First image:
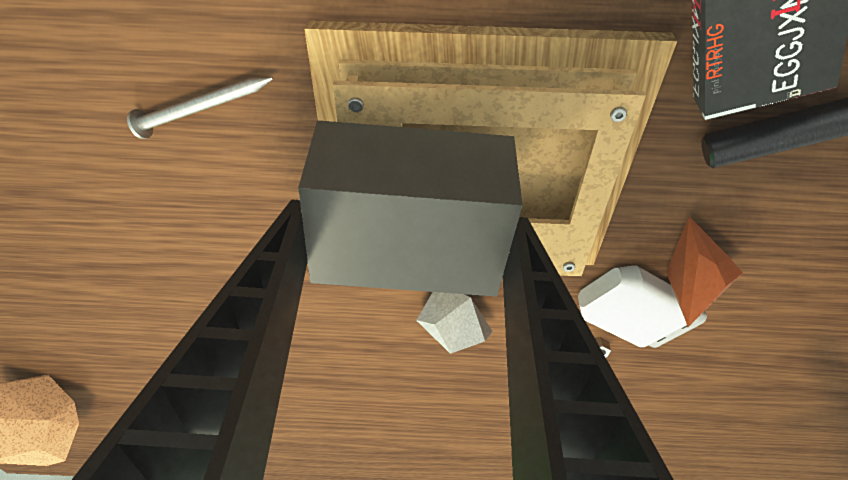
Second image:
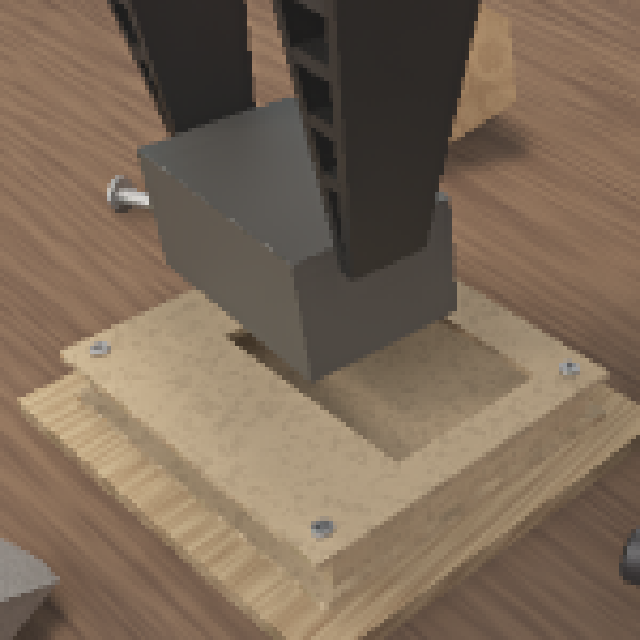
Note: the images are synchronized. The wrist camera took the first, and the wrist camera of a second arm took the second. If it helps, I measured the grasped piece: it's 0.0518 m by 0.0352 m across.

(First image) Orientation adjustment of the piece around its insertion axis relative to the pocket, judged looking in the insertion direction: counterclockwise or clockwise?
counterclockwise
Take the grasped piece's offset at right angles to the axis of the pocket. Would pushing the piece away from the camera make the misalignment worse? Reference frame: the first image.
No
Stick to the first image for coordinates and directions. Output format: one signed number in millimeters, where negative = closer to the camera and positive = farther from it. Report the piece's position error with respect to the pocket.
-3.0
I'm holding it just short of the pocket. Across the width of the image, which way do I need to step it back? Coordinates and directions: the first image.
To the right.
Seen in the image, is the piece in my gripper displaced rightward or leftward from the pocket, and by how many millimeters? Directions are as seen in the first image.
Leftward, 23.1 mm
